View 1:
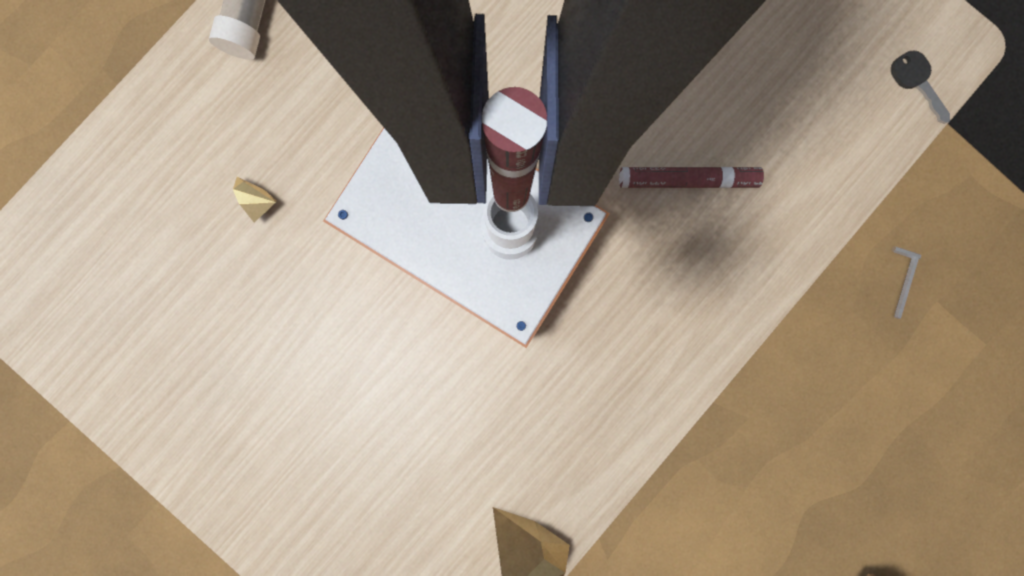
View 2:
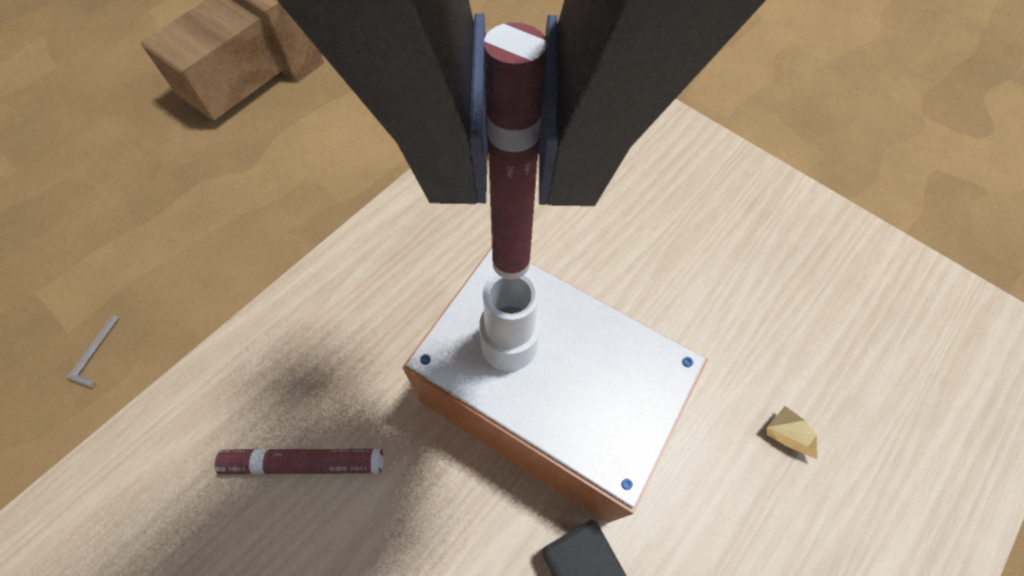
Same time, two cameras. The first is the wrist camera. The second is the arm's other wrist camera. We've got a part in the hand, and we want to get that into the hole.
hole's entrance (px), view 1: (510, 212)
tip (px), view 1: (511, 194)
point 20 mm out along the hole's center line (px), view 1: (510, 199)
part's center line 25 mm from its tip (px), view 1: (512, 176)
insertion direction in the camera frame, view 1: [-0.01, 0.05, 1.00]
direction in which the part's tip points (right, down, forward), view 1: [-0.01, 0.00, 1.00]
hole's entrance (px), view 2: (510, 293)
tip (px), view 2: (511, 263)
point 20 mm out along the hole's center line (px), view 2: (511, 262)
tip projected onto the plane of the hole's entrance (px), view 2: (510, 296)
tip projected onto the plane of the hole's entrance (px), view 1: (511, 208)
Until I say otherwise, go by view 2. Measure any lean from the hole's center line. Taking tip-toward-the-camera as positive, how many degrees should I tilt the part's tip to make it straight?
-2.9 degrees
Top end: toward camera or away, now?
away
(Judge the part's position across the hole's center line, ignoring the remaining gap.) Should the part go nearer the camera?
No
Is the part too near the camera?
Yes
